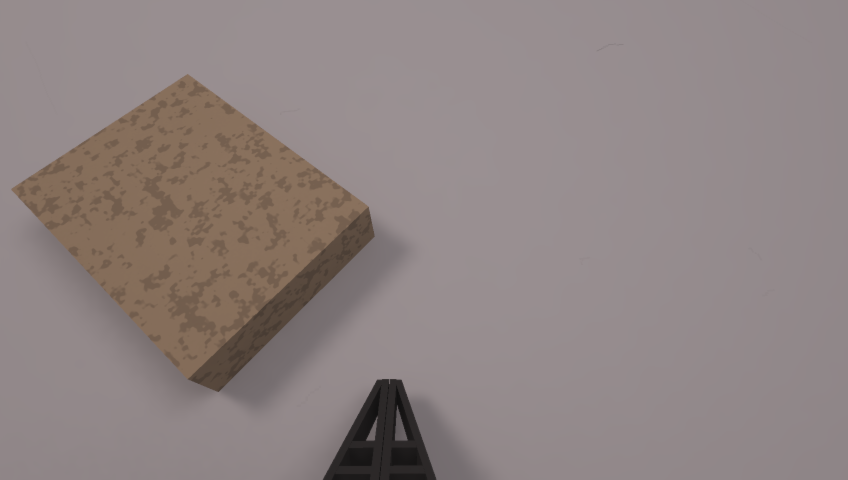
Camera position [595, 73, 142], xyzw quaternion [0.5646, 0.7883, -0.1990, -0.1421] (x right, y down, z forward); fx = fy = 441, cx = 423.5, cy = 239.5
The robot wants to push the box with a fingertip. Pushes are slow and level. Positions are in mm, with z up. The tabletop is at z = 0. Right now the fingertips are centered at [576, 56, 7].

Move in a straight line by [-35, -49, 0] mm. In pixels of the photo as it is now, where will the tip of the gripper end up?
[294, 242]

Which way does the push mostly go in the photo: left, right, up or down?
up

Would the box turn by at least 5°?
Yes
